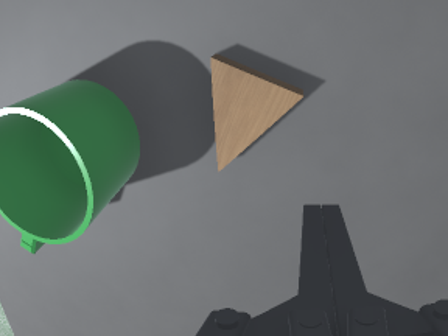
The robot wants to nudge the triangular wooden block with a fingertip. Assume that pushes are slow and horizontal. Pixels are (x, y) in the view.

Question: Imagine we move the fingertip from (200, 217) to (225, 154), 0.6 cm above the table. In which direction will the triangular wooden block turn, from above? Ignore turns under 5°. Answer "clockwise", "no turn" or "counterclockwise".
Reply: no turn
